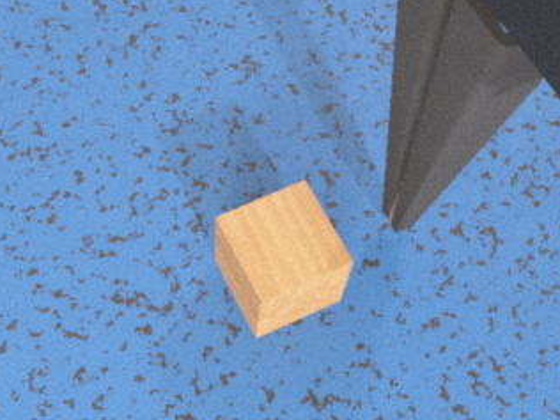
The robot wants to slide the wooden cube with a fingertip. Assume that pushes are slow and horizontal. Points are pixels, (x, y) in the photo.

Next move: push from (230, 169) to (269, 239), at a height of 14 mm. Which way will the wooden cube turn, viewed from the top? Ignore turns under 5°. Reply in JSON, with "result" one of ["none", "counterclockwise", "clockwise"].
{"result": "none"}
